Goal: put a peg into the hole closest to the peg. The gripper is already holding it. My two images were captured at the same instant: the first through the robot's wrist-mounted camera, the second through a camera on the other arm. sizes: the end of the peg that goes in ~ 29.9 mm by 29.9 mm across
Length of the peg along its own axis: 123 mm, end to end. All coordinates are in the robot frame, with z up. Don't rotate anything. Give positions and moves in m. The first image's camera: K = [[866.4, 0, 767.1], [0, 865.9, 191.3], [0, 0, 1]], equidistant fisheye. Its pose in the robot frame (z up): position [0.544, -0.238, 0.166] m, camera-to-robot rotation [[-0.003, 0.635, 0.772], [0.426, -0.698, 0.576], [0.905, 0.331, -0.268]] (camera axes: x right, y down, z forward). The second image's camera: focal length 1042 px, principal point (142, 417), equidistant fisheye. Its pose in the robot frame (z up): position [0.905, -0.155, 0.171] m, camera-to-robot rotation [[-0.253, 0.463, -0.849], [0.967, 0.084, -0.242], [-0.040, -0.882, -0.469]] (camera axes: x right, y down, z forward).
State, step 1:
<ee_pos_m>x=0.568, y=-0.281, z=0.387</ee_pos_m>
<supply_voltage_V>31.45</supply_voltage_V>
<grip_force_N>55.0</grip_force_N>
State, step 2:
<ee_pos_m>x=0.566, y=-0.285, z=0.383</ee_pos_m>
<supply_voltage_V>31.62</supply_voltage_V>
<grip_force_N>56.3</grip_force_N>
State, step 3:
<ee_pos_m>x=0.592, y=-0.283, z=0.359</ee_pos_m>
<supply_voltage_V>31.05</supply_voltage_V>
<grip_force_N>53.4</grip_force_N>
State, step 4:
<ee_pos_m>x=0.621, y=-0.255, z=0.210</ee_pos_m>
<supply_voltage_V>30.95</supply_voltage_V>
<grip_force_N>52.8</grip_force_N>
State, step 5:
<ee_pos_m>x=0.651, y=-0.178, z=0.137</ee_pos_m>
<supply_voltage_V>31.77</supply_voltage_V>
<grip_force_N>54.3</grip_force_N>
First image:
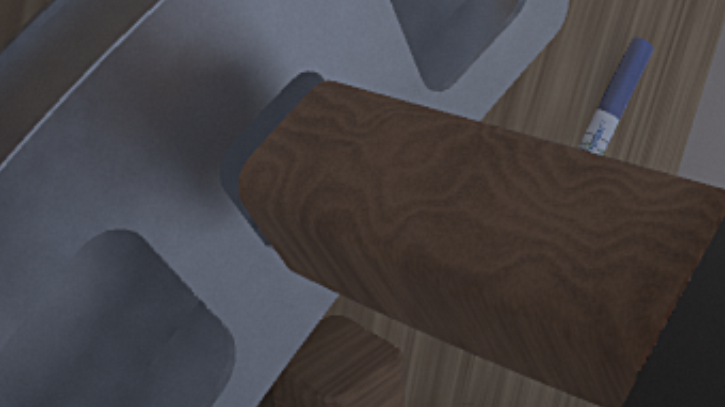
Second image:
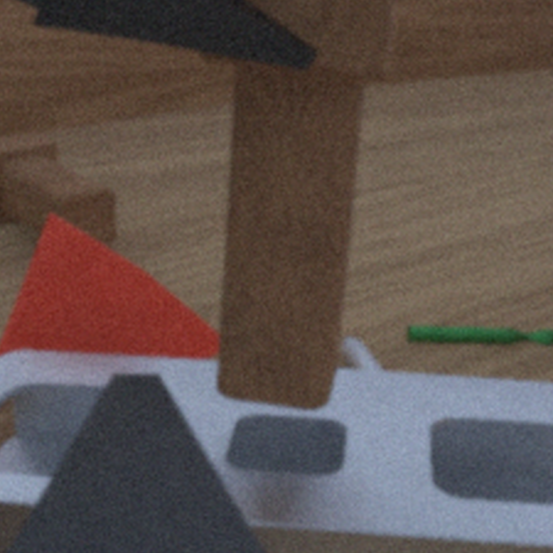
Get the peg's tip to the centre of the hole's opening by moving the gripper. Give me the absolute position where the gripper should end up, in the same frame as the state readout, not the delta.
x=0.658, y=-0.174, z=0.123
